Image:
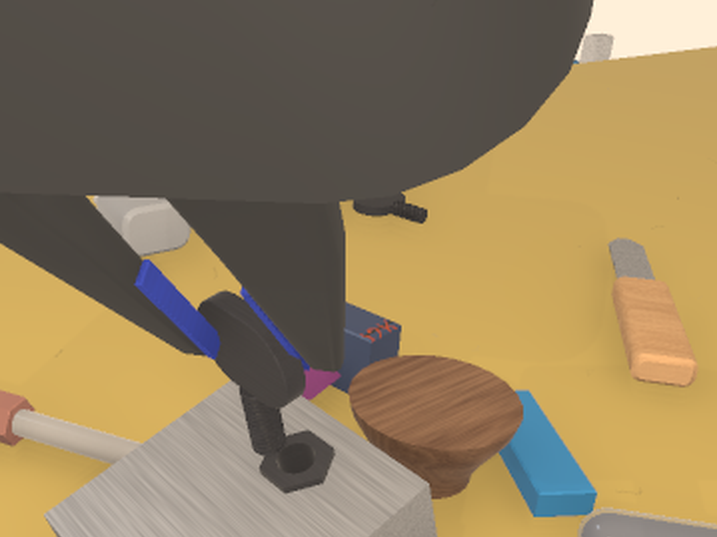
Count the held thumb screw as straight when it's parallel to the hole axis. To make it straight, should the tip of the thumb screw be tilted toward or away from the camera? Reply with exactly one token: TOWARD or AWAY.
AWAY
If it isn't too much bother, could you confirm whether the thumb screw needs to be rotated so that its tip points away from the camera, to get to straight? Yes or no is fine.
Yes
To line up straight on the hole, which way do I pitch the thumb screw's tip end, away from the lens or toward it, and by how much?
Away from the lens, 3°
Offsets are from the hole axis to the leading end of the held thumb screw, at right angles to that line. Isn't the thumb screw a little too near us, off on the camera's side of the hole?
No
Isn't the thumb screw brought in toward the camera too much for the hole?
No
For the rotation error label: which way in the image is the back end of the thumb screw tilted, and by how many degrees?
Right, 4°
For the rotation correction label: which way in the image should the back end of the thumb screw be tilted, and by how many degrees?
Left, 4°
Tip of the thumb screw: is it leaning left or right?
Left.
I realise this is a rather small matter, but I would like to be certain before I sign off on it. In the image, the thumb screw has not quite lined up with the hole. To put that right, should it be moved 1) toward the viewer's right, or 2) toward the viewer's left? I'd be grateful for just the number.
1
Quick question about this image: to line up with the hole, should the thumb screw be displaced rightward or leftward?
It should be displaced rightward.
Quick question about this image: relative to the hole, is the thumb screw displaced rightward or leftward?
It's displaced leftward.
